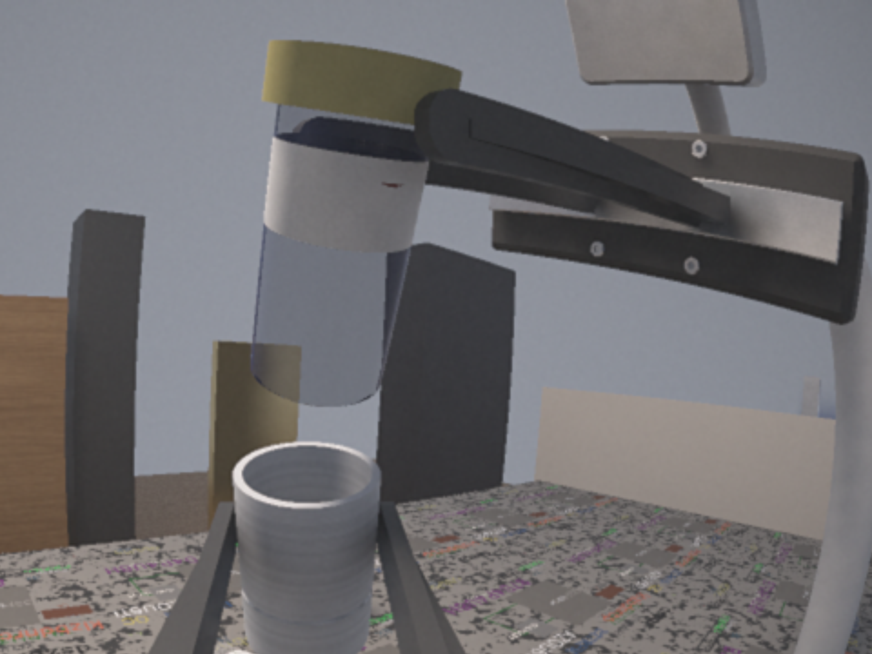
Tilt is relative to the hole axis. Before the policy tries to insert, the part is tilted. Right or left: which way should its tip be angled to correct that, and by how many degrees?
Right, 7 degrees
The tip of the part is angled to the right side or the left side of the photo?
It is angled to the left side.
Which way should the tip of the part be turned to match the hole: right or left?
Right
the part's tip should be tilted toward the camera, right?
yes
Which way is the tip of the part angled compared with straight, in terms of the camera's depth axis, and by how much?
Away from the camera, 14°
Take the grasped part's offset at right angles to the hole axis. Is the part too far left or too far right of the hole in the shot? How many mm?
Right, 1.7 mm
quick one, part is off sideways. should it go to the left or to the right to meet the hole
to the left
